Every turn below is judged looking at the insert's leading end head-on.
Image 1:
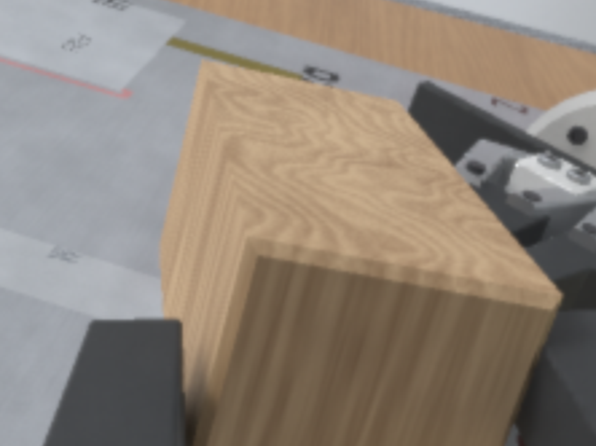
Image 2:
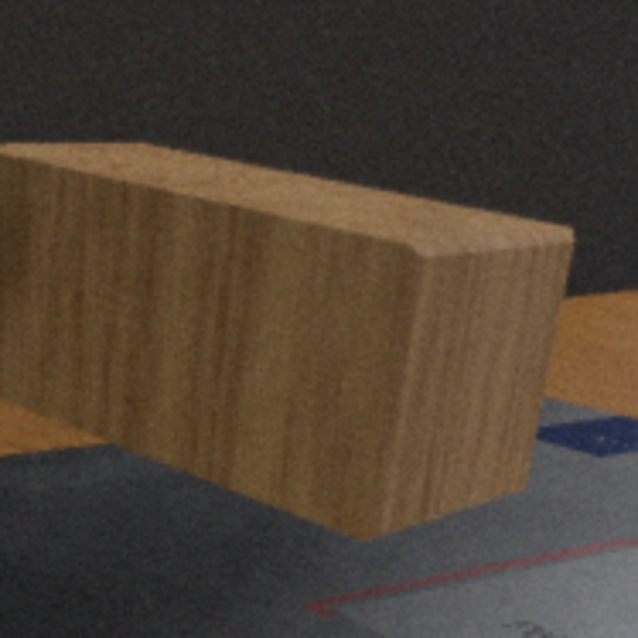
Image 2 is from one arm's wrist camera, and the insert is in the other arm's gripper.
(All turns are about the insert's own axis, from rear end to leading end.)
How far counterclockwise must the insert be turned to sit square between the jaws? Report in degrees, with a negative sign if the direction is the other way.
-14

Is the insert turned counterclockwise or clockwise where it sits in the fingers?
counterclockwise
